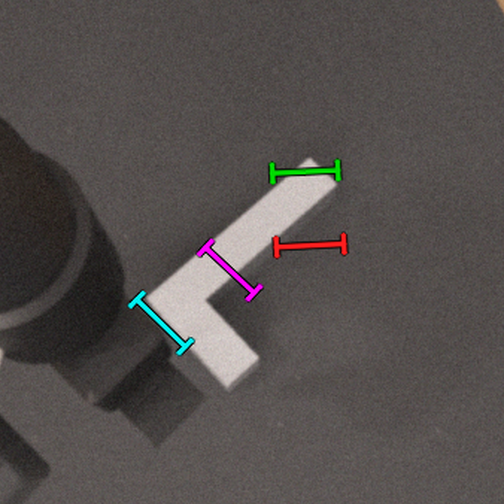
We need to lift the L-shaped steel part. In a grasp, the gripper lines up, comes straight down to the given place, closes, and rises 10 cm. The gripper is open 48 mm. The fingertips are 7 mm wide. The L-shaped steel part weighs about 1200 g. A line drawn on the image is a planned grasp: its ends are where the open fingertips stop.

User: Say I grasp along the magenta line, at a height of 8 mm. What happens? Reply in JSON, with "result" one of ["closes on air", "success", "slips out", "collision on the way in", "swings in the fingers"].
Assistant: {"result": "success"}
